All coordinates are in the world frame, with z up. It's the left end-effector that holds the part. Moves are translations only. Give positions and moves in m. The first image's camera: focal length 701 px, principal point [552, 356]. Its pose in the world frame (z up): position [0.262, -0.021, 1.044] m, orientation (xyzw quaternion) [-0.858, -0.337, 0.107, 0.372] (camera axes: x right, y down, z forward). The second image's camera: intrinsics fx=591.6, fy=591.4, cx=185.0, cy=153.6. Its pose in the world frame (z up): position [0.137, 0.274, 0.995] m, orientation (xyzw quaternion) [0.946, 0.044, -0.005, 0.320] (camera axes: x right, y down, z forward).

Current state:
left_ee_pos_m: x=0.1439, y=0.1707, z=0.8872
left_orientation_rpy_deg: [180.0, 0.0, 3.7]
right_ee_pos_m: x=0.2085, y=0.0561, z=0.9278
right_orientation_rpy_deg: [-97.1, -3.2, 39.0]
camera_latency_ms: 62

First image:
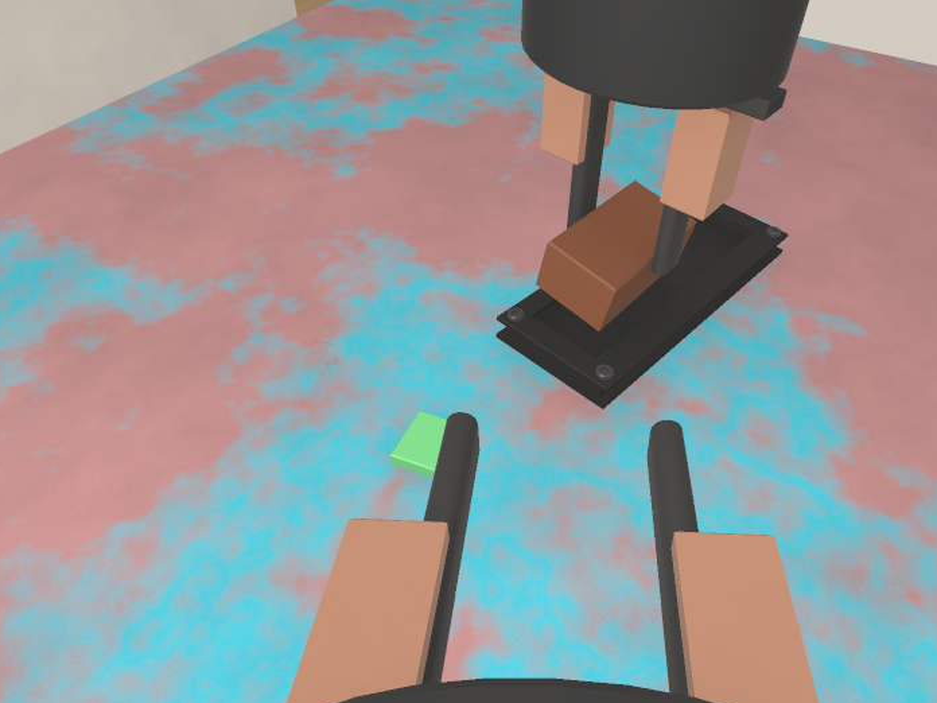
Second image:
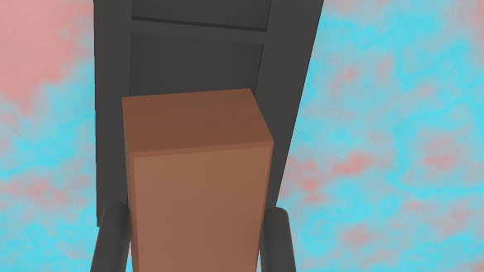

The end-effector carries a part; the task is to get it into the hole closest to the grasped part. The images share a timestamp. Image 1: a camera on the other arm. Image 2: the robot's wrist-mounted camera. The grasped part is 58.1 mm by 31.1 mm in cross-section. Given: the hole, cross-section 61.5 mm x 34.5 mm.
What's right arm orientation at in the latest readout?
[-97.1, -3.2, 39.0]
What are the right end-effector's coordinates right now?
x=0.2085, y=0.0561, z=0.9278
